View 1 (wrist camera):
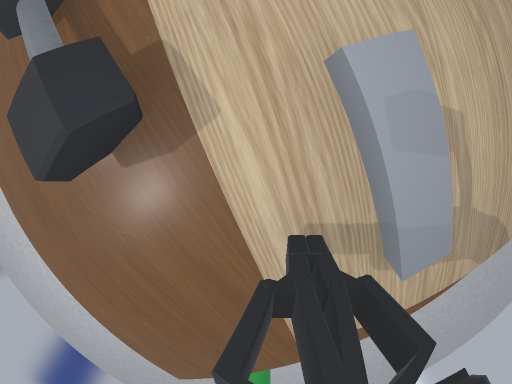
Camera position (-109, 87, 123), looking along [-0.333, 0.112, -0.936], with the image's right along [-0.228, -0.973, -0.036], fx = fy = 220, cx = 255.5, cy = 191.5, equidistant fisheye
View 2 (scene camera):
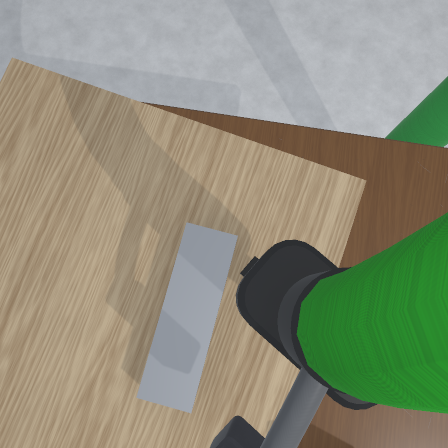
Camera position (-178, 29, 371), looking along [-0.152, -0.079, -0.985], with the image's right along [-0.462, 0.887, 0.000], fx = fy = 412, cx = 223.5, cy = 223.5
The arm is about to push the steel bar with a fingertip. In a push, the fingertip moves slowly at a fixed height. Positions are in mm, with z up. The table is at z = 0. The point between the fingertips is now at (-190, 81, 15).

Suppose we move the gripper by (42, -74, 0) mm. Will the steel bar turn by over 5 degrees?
No

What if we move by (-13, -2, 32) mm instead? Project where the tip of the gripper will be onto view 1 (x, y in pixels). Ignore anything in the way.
(319, 301)

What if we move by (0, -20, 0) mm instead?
(336, 242)

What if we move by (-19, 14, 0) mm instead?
(286, 275)
